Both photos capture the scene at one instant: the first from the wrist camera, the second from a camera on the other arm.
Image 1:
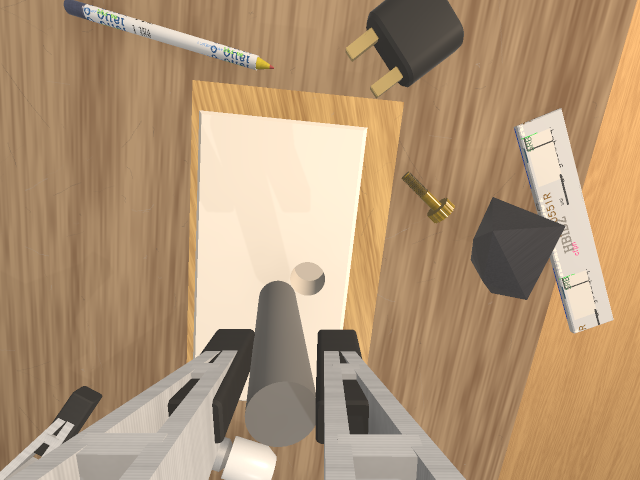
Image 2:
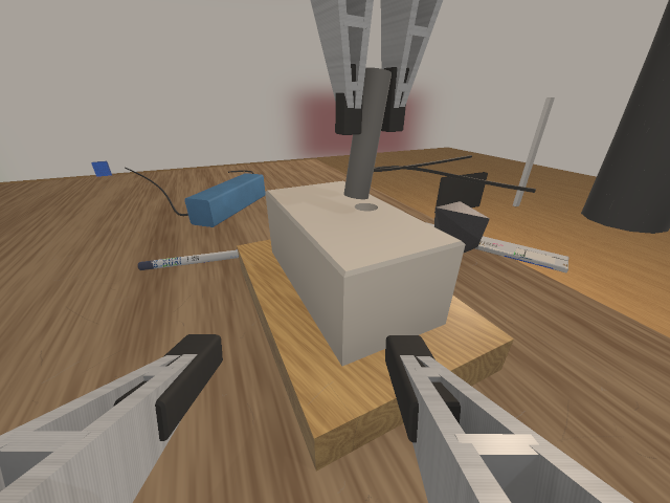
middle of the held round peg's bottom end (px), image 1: [277, 298]
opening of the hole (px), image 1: [307, 279]
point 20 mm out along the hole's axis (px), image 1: [304, 298]
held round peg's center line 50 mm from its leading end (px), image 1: [281, 391]
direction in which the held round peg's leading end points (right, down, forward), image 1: [-0.15, -0.18, 0.97]
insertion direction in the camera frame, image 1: [0.01, -0.18, 0.98]
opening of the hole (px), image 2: [366, 206]
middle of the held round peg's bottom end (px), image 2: [356, 196]
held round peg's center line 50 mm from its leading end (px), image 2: [374, 87]
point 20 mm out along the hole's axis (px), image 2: [368, 171]
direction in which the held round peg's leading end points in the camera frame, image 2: [-0.14, 0.91, 0.40]
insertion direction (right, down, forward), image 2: [0.00, 0.88, 0.48]
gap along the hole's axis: 9.1 mm
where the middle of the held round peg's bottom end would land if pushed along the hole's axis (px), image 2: [355, 212]
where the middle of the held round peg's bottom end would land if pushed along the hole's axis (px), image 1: [280, 289]
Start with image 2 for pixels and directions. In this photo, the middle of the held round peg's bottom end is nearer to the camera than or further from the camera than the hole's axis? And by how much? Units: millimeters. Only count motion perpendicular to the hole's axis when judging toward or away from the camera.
nearer, 9.6 mm
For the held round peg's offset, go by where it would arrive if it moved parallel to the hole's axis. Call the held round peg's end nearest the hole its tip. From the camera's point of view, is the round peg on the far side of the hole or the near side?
The near side
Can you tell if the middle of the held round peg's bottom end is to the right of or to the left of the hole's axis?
left
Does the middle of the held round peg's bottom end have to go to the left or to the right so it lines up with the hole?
right
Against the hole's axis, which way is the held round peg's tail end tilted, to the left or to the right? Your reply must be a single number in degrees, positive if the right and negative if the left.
7
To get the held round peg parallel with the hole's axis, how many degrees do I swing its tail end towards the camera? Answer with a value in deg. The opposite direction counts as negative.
6
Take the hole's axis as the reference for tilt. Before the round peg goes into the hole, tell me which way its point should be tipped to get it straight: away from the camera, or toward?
Away
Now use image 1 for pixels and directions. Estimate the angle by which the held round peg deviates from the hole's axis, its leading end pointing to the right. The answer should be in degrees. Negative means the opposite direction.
-9
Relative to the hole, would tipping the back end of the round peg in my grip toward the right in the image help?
No
